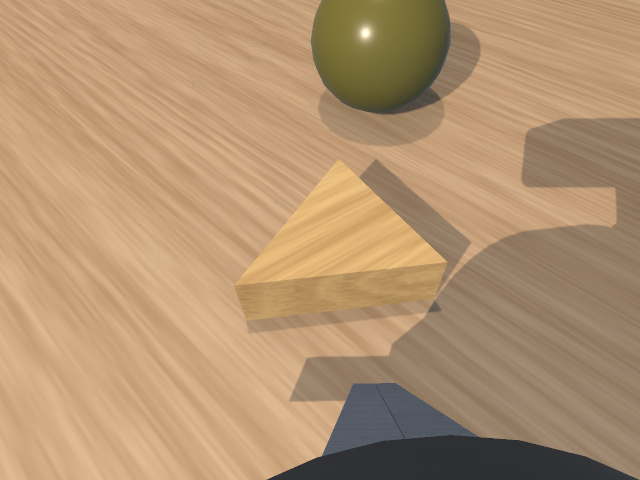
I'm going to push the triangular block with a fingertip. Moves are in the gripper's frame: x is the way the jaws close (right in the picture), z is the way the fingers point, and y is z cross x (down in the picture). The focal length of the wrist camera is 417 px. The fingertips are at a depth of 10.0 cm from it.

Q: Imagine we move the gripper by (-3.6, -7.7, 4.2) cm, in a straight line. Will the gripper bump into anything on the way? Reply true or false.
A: true

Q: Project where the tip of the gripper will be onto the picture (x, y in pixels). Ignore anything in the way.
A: (246, 118)

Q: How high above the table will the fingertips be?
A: 3.5 cm
